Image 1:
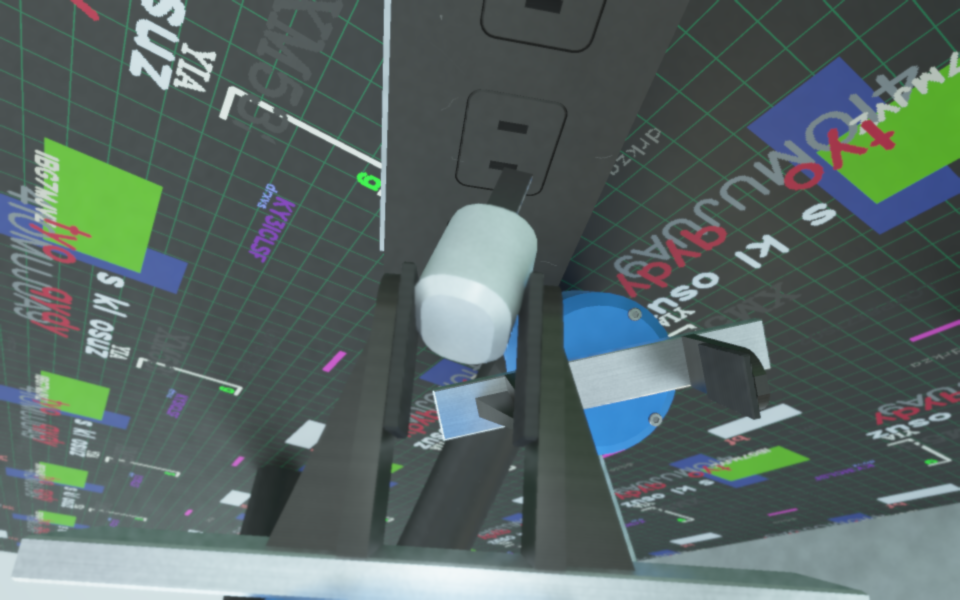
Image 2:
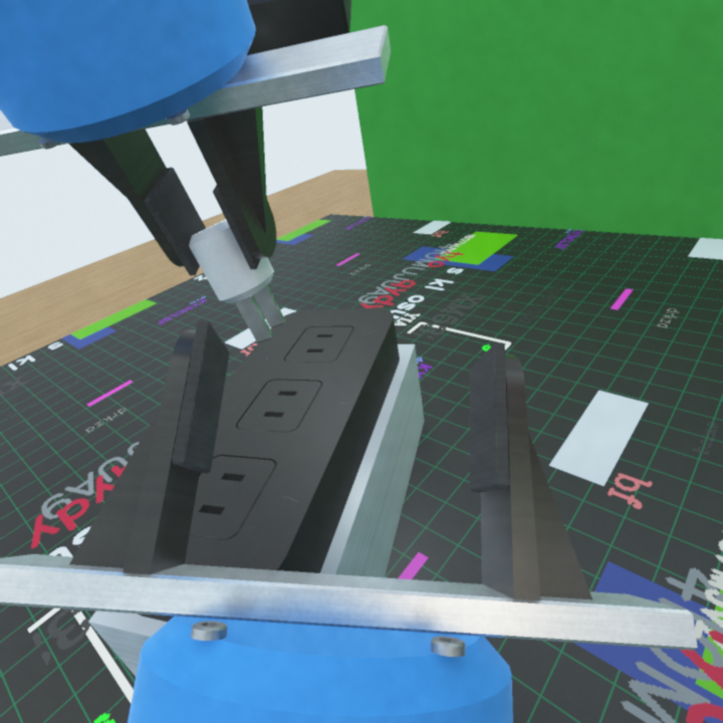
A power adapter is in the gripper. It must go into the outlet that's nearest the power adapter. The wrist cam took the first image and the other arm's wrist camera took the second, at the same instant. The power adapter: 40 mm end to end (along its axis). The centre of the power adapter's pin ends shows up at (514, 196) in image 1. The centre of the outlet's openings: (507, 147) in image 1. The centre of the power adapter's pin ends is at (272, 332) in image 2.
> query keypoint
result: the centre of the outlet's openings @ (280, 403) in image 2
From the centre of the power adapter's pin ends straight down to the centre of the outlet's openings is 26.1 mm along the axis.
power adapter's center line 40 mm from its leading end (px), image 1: (457, 330)
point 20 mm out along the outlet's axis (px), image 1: (506, 201)
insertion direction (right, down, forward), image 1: [0.05, -0.81, 0.58]
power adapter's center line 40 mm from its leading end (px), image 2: (215, 225)
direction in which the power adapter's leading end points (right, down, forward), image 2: [0.39, 0.84, 0.38]
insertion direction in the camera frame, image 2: [0.17, 0.83, 0.53]
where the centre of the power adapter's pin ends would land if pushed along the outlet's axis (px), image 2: (290, 391)
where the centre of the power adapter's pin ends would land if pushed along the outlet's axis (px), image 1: (516, 123)

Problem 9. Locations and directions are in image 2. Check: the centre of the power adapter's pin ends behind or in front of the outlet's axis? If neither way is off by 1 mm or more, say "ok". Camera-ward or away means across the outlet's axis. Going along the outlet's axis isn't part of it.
behind

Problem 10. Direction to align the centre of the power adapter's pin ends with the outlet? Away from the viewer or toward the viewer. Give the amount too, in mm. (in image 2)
toward, 6.1 mm

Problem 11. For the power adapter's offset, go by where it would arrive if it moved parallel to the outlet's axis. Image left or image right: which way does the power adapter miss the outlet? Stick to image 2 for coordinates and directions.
Image right

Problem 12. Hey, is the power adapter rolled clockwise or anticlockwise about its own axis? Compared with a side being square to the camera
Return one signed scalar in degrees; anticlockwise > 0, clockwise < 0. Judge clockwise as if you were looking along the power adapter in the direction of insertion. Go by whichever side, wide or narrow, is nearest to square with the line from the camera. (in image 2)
-30.4

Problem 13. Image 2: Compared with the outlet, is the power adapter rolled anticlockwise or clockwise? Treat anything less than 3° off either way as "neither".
anticlockwise

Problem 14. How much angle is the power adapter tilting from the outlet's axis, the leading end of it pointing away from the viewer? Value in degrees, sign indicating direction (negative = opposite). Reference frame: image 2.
-11.4

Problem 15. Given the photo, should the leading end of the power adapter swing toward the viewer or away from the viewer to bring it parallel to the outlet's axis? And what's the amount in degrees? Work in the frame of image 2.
away, 11.4°

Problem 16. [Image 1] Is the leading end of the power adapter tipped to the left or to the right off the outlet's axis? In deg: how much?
right, 14.1°

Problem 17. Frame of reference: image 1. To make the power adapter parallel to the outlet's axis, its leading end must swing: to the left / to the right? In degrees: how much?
left, 14.1°
